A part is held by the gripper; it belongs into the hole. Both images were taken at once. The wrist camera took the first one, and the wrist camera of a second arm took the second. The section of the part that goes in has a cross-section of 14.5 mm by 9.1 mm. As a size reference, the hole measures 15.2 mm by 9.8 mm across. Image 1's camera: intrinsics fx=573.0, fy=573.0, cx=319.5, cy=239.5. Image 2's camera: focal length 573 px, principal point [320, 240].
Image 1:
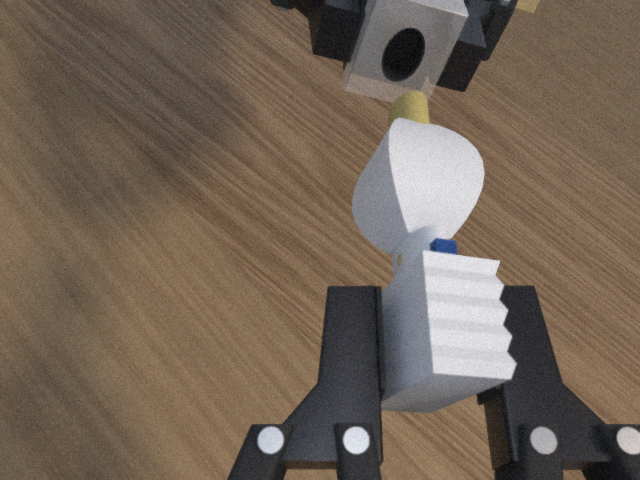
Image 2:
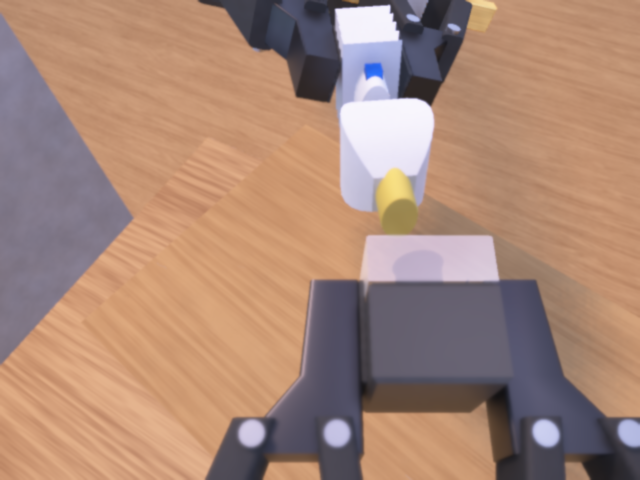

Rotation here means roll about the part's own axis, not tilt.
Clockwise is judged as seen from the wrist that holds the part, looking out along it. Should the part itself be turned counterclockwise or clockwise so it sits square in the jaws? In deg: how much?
Counterclockwise, 17°

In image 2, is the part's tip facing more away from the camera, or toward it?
Toward

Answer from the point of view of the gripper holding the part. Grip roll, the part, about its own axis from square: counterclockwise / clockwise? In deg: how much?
Clockwise, 17°
